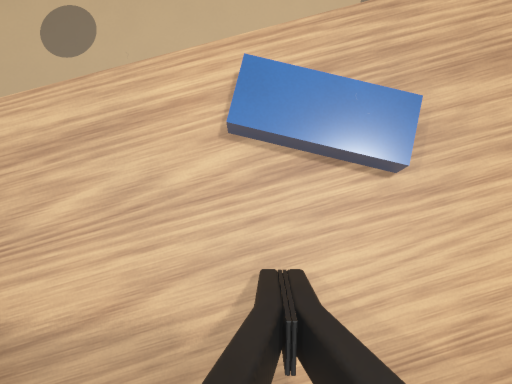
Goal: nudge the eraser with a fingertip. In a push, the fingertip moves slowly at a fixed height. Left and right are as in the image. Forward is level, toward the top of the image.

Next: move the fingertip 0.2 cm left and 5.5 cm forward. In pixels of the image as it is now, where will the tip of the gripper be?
(273, 114)

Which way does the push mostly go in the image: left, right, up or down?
up

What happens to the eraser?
It slides, and turns clockwise by about 25° (seen from above).
